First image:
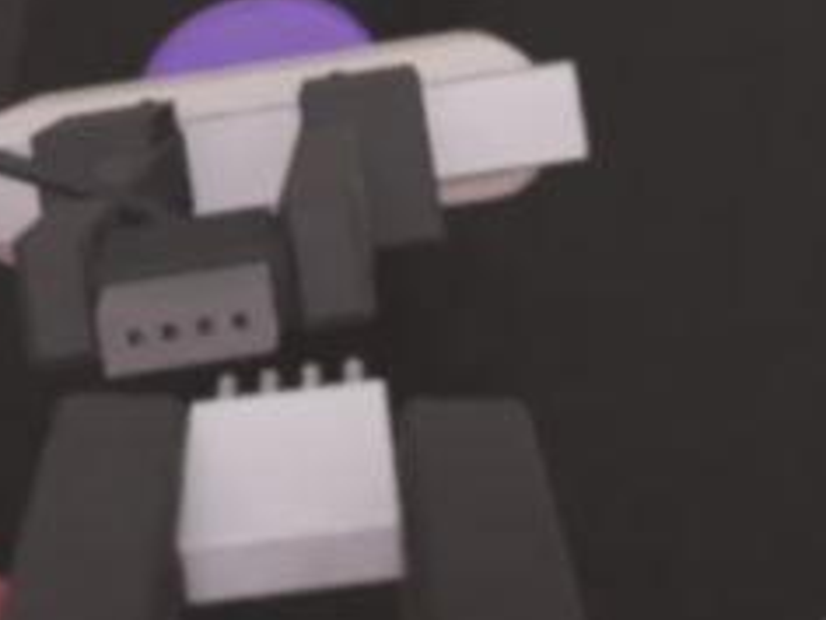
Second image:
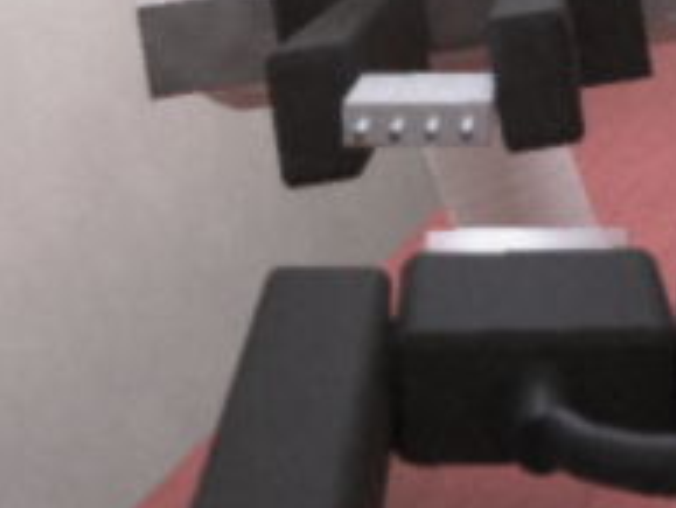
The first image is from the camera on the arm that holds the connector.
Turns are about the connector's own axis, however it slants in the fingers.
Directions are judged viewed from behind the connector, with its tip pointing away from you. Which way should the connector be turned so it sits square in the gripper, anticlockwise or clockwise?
clockwise

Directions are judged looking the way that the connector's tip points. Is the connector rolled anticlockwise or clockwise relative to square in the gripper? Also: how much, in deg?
anticlockwise, 8°

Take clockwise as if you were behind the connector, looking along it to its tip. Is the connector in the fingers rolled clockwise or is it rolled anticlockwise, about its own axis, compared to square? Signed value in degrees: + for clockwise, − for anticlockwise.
-8
